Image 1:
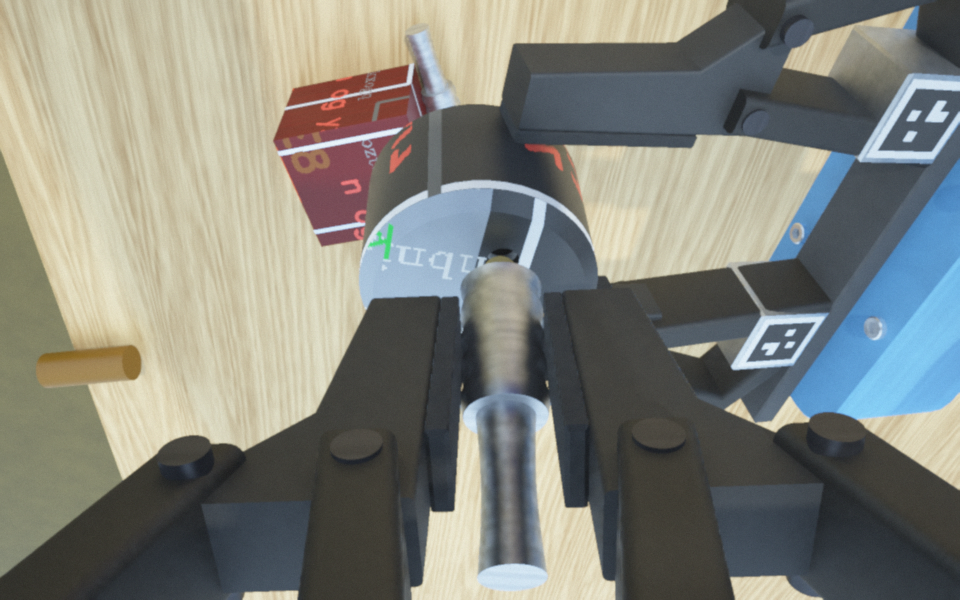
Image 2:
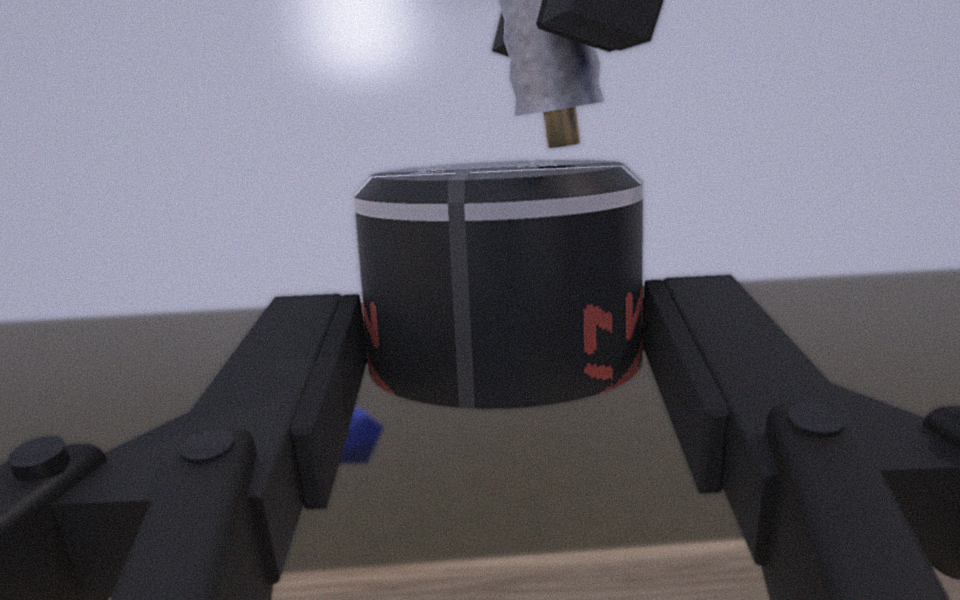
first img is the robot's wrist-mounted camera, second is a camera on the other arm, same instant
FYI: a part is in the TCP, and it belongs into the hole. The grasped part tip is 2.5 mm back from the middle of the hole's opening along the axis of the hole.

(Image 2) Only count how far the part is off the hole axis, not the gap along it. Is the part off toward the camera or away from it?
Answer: away

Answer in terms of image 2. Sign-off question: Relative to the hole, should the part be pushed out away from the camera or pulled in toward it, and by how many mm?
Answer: In toward the camera, 0.9 mm

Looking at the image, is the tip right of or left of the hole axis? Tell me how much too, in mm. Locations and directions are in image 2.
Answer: 1.1 mm right

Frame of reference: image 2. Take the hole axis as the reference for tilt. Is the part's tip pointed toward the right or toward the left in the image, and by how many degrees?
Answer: Toward the right, 6.2°

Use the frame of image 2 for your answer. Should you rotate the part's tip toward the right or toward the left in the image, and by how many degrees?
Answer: Toward the left, 6.2°

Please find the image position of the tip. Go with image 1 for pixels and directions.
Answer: [499, 265]

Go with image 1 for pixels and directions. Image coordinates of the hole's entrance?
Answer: [502, 261]

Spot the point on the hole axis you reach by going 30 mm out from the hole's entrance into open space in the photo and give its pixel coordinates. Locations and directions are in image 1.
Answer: [517, 421]

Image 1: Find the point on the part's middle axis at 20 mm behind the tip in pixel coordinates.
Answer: [504, 378]

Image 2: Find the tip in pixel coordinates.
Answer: [564, 146]

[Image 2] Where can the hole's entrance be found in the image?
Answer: [556, 166]

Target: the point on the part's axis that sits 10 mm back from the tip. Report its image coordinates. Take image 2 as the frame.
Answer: [553, 66]

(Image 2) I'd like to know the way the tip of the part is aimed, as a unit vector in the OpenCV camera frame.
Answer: [0.16, 0.96, 0.22]

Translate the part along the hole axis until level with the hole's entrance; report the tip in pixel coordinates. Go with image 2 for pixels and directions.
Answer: [564, 166]

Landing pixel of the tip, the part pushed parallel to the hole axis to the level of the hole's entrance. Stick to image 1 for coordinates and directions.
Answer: [498, 254]
